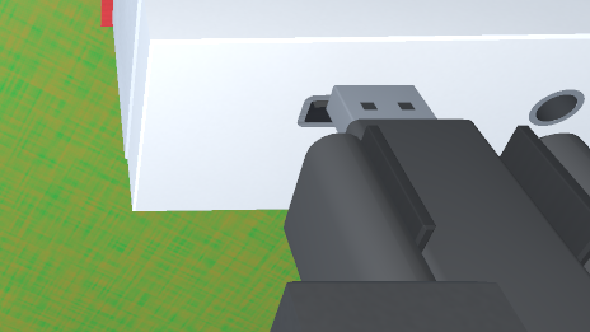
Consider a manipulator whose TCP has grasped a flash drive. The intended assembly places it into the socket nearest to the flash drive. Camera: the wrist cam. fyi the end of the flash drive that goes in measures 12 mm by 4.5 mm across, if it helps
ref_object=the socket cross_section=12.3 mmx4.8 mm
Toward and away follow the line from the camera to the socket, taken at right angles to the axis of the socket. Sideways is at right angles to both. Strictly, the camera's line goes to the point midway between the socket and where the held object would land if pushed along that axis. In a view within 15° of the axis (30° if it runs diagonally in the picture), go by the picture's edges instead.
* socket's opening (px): [344, 111]
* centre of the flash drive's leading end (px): [369, 96]
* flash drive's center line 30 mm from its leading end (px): [456, 242]
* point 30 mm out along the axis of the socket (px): [407, 262]
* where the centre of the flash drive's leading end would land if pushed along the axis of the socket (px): [358, 74]
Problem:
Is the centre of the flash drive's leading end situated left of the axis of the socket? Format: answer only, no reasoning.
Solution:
no
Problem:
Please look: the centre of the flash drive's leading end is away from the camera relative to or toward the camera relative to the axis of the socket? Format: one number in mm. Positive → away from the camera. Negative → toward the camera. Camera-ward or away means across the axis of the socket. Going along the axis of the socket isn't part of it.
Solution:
-6.6
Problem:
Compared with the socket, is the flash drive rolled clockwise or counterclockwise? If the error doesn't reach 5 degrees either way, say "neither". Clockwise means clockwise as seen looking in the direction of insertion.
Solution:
neither
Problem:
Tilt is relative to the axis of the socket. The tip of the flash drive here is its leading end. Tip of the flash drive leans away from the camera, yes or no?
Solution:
Yes
